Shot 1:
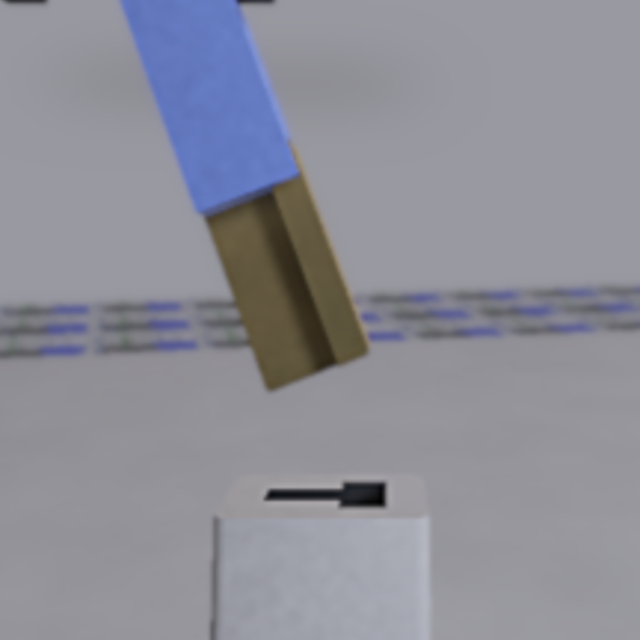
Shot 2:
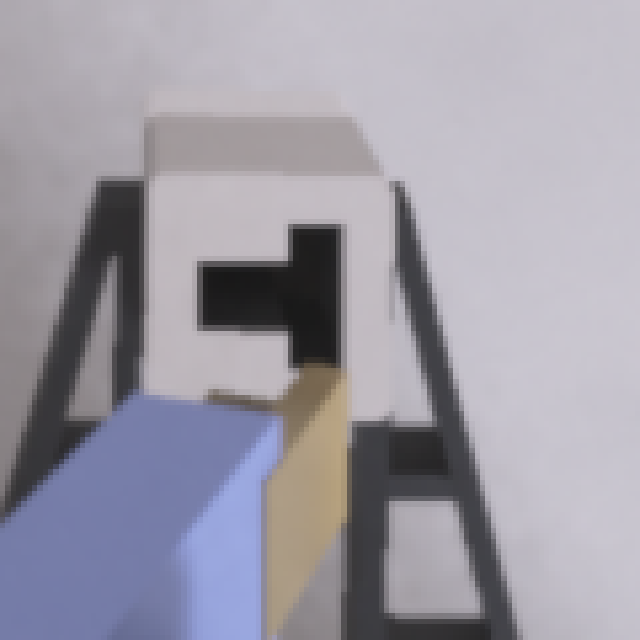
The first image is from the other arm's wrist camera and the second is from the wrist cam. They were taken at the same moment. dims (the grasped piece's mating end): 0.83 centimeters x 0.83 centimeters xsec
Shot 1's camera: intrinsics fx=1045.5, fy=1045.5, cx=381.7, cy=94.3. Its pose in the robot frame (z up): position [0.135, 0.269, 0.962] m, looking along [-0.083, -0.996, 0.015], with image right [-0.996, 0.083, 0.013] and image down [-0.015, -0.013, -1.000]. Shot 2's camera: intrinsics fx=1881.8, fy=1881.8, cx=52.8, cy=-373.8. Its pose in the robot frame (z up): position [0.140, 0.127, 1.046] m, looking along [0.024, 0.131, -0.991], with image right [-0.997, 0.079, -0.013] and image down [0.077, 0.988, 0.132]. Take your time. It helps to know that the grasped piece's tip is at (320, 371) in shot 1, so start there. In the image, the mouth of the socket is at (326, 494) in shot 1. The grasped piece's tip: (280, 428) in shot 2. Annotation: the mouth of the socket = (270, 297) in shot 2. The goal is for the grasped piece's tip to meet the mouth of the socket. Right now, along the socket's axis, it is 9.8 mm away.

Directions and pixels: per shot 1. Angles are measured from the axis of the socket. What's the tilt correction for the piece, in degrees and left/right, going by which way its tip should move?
21° left

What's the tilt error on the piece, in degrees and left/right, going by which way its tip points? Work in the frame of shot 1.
21° right
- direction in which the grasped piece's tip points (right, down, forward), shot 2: [0.39, 0.03, 0.92]

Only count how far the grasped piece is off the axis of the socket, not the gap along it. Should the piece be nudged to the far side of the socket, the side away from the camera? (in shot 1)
Yes

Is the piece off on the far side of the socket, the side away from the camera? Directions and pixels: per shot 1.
No

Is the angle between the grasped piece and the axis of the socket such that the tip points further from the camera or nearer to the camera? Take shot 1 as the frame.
nearer

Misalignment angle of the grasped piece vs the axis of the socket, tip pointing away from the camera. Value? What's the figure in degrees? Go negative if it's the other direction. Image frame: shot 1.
-2
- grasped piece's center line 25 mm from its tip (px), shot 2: (130, 624)
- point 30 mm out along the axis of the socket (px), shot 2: (326, 511)
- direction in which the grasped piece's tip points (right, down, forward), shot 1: [0.37, 0.92, -0.16]
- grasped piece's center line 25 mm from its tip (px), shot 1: (209, 71)
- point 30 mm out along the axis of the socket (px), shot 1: (329, 116)

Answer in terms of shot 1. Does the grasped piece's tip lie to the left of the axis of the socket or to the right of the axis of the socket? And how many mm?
left, 0.5 mm
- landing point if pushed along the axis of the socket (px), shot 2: (265, 364)
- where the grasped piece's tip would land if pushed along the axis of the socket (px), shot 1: (319, 506)
